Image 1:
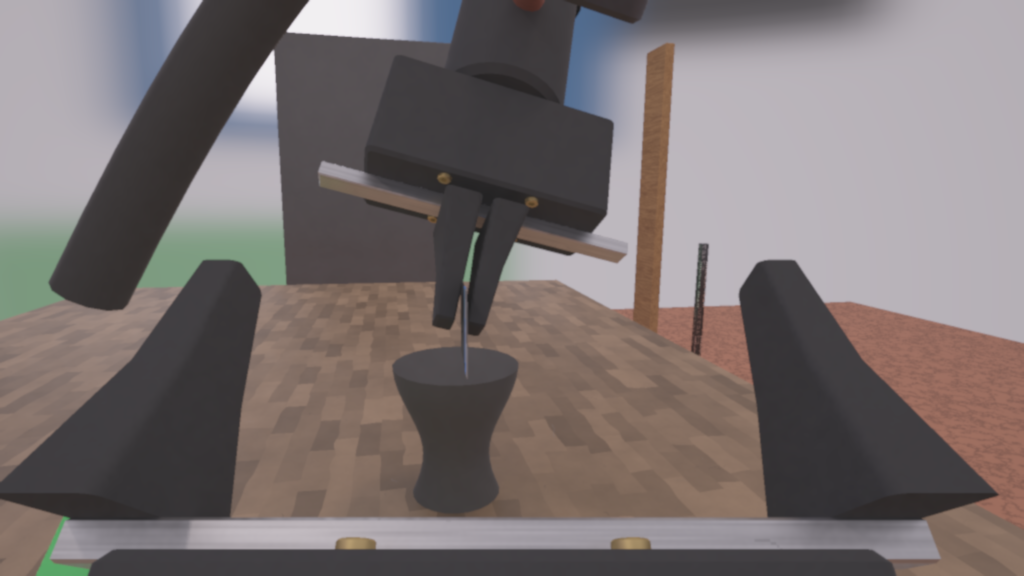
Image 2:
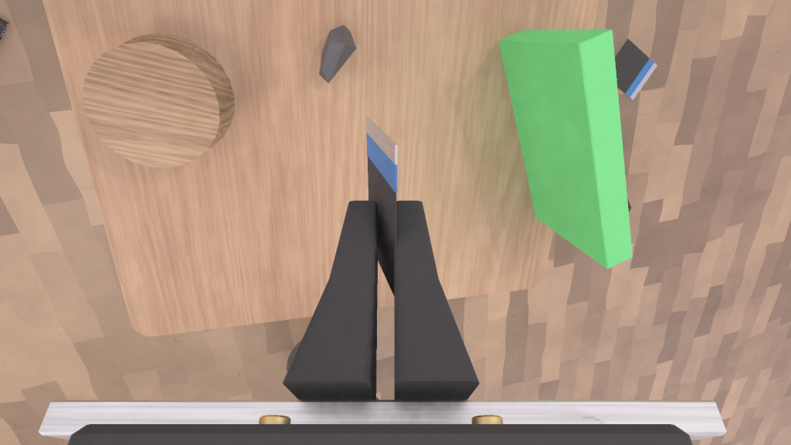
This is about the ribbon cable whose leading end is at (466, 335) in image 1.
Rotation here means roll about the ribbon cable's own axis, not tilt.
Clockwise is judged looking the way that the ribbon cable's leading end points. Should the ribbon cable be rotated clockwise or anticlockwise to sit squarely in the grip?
Anticlockwise
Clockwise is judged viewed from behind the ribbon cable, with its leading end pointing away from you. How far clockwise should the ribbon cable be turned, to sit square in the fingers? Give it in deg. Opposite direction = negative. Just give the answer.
-15
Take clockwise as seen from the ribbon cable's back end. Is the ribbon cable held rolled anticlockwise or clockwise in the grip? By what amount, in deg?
15° clockwise
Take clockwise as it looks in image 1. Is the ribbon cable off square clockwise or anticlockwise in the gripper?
Anticlockwise
